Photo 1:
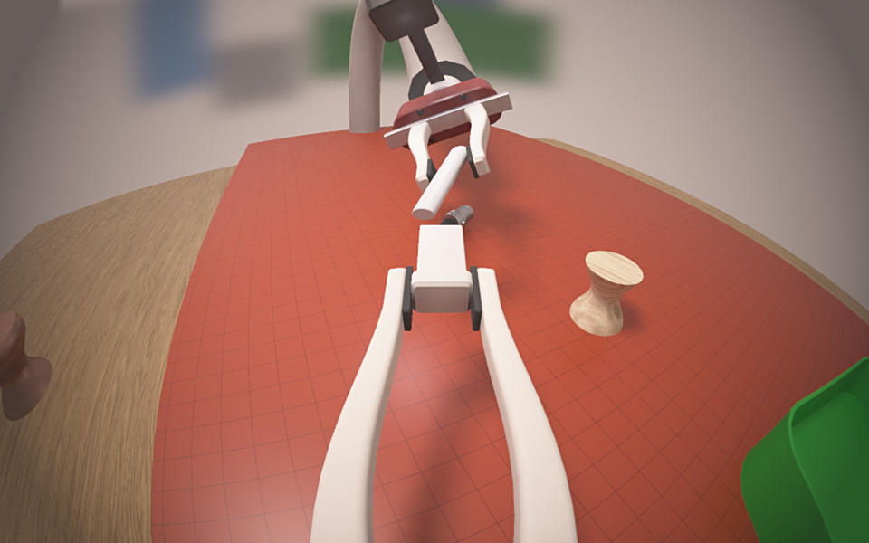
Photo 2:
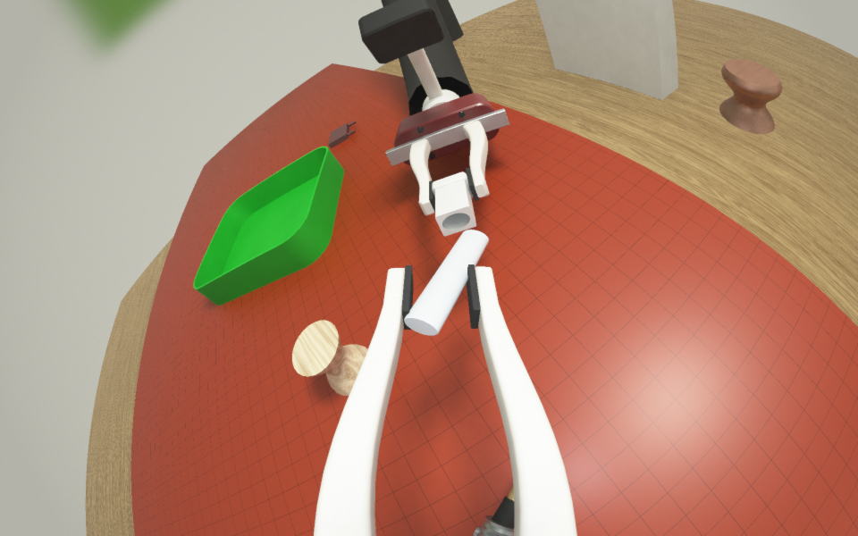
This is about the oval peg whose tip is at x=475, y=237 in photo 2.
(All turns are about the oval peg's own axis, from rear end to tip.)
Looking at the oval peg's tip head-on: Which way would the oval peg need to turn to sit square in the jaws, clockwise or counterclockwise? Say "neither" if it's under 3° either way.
neither
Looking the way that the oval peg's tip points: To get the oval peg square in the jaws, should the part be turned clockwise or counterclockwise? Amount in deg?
Counterclockwise, 1°
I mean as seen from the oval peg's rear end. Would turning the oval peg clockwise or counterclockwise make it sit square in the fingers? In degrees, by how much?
Counterclockwise, 1°
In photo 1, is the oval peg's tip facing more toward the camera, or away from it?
Toward
